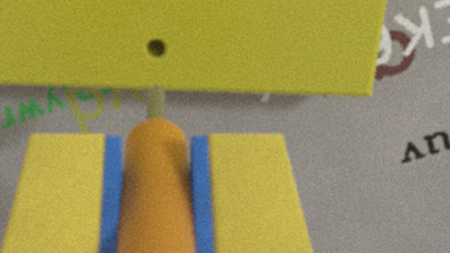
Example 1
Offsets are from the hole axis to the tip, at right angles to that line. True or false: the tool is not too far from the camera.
False
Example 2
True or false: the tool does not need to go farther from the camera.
True
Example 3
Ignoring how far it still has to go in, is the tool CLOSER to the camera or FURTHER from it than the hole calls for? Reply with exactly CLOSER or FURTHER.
FURTHER
